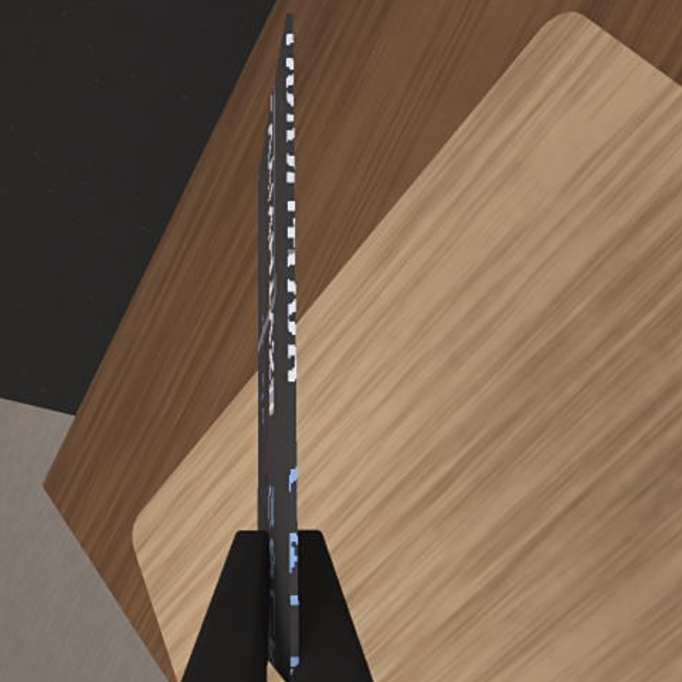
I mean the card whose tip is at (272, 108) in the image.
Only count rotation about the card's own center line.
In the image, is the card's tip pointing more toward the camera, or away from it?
Away

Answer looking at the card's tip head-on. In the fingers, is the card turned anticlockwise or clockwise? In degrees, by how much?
6 degrees anticlockwise

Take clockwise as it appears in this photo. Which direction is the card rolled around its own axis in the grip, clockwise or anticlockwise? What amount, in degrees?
6 degrees clockwise
